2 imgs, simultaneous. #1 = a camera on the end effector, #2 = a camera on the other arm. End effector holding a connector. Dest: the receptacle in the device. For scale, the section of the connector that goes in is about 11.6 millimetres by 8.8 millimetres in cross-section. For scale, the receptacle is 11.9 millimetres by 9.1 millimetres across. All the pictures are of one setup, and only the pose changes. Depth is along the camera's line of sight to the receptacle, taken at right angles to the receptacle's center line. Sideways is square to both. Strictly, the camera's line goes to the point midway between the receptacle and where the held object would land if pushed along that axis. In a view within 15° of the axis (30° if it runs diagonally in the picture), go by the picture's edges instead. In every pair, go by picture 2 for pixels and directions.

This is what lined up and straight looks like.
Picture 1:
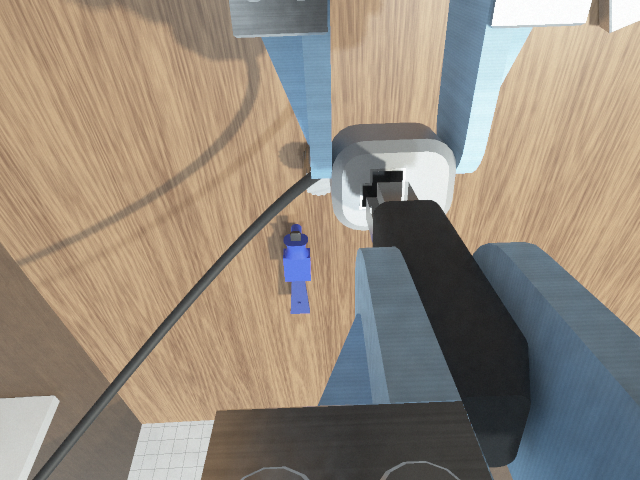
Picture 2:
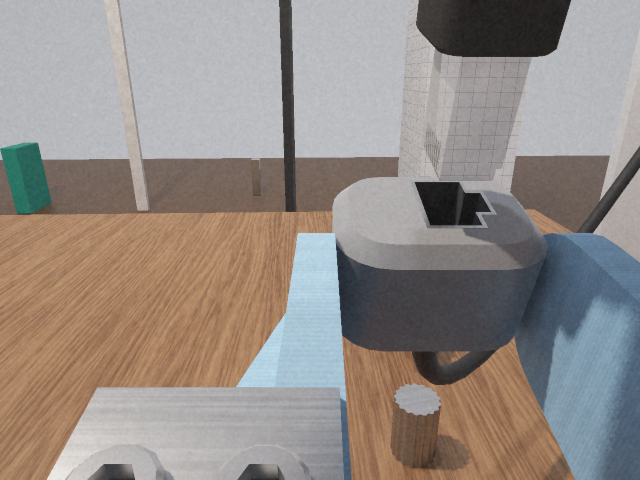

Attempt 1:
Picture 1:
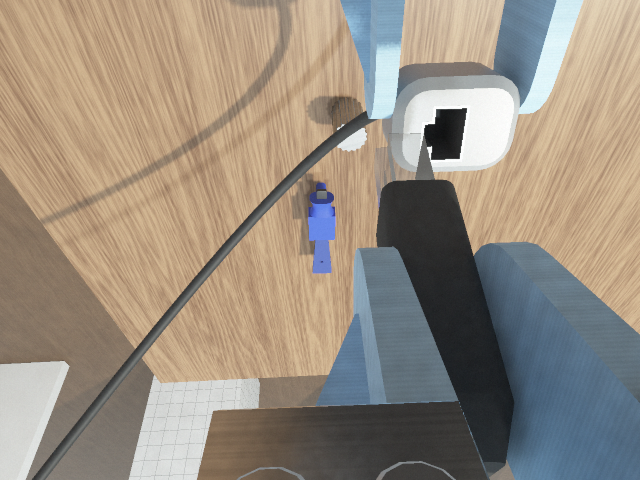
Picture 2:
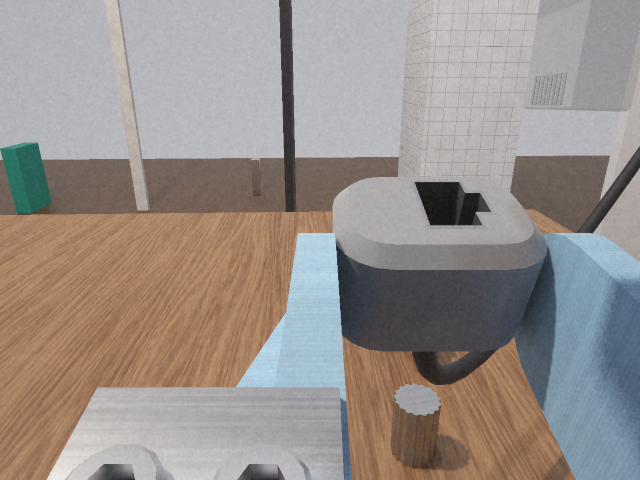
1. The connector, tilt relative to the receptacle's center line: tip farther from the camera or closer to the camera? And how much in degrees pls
18 degrees closer
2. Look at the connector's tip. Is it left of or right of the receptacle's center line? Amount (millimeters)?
12.0 mm right
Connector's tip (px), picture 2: (570, 110)
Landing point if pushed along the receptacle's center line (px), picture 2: (538, 205)
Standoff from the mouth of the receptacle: 13.6 mm

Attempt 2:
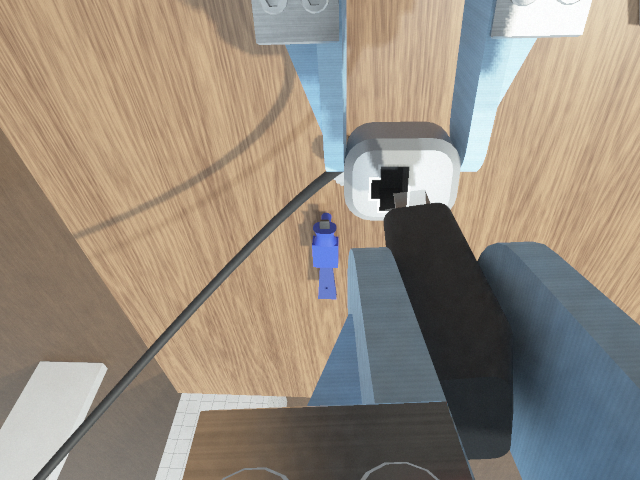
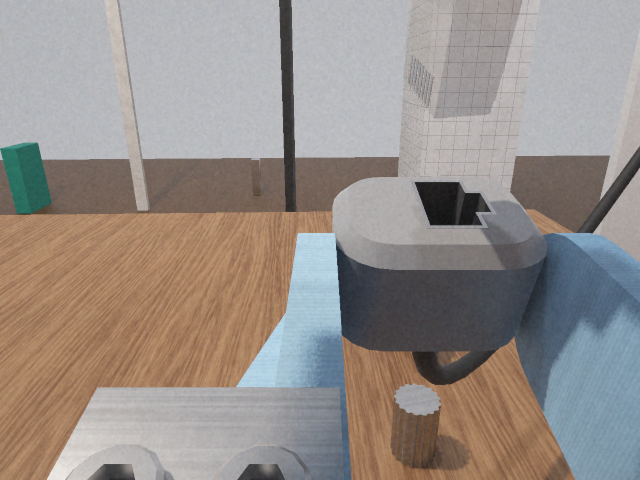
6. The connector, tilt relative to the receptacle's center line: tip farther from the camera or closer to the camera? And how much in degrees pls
5 degrees farther
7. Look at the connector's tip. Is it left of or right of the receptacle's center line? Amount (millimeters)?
2.8 mm left
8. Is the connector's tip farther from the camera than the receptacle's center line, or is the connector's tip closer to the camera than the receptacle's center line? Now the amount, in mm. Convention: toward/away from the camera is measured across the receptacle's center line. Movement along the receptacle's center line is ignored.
1.0 mm closer
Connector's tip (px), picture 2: (442, 96)
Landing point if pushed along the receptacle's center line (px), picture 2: (425, 202)
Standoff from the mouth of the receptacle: 15.0 mm
